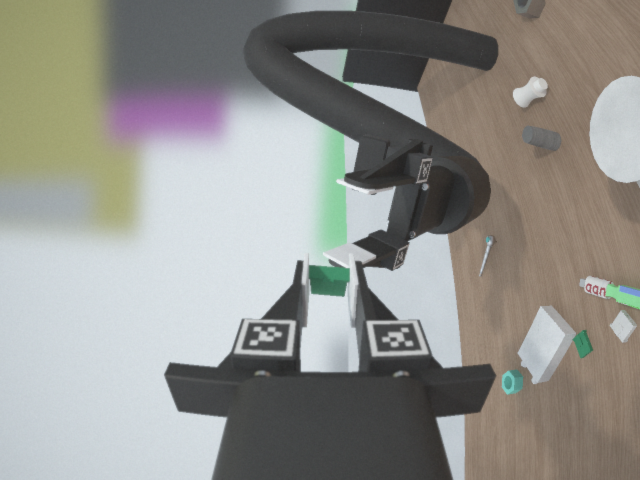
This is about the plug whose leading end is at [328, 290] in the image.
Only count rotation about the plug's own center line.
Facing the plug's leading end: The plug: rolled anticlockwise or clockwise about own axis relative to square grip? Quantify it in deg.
anticlockwise, 4.7°
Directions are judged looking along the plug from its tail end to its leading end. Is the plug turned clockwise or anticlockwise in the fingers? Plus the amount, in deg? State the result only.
clockwise, 4.7°
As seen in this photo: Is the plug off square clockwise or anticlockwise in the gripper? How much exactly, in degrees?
clockwise, 4.7°
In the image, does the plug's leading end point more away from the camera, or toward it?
away
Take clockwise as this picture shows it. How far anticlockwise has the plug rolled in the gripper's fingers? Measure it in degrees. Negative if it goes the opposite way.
-4.7
